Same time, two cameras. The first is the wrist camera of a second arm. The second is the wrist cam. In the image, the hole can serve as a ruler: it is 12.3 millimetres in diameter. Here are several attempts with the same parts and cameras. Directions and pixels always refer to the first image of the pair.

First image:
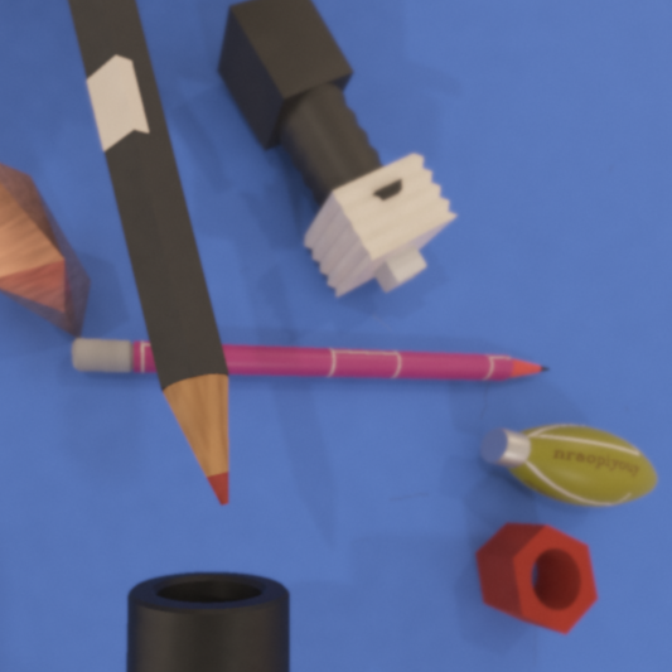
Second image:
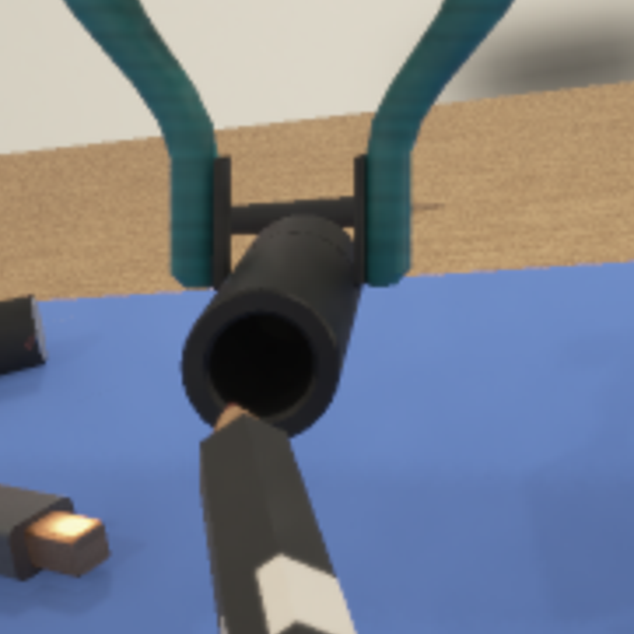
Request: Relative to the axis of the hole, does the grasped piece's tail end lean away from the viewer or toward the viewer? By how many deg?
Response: 0°
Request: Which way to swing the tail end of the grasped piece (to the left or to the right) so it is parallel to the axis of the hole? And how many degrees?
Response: Right, 14°

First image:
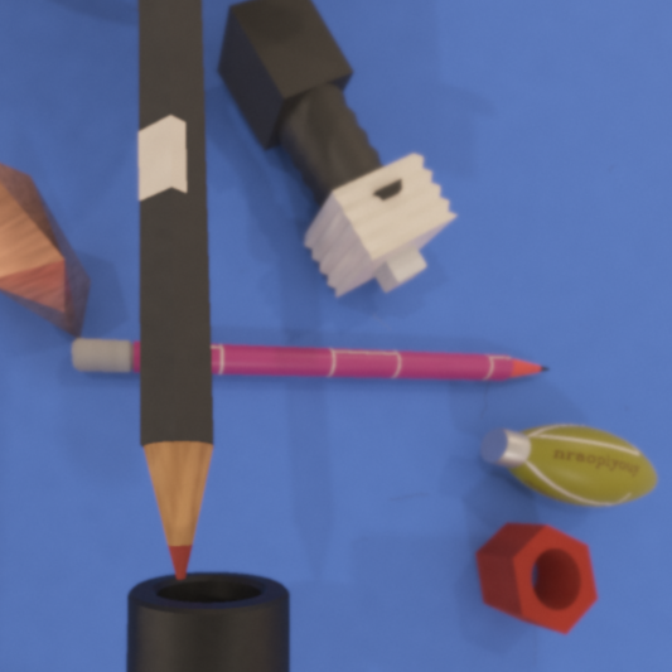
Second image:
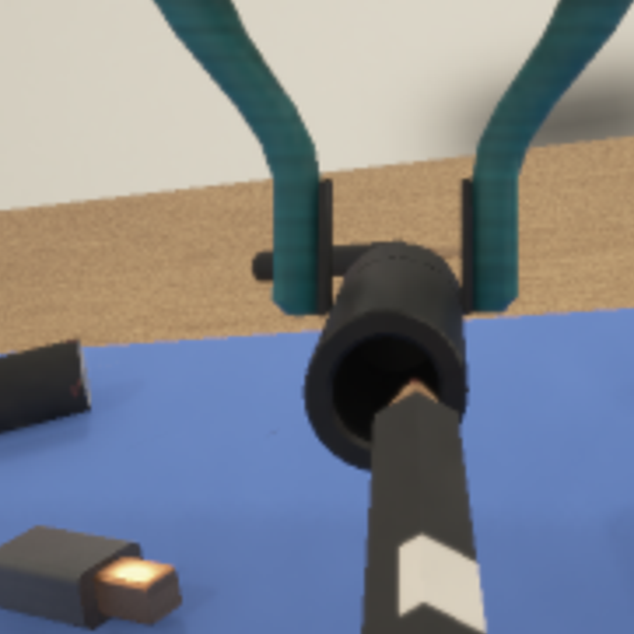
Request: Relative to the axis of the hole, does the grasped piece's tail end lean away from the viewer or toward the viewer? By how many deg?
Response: Away, 4°
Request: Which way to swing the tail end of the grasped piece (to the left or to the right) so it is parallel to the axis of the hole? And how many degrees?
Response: Right, 2°
